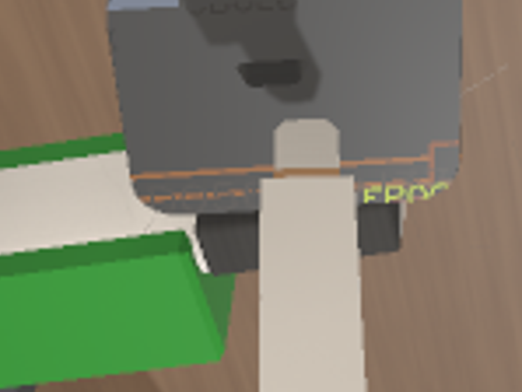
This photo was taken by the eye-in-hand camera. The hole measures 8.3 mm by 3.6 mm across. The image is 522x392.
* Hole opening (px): (272, 73)
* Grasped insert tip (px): (305, 125)
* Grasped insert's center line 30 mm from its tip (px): (310, 310)
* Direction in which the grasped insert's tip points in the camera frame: [-0.03, -0.64, 0.77]
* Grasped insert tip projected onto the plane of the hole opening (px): (304, 112)

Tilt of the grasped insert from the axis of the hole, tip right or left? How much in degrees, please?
Right, 1°

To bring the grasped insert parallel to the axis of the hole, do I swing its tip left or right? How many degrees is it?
Left, 1°

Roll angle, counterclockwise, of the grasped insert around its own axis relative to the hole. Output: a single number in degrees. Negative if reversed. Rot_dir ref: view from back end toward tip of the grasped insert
-2

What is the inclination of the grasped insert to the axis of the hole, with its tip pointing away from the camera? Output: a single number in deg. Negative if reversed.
-2

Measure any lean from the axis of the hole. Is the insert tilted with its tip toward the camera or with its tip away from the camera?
It's tilted 2° with its tip toward the camera.

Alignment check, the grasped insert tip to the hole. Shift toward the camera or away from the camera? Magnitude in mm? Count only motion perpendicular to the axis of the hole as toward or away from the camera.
Toward, 5.9 mm

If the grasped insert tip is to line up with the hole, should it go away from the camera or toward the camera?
Toward
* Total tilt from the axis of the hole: 3°
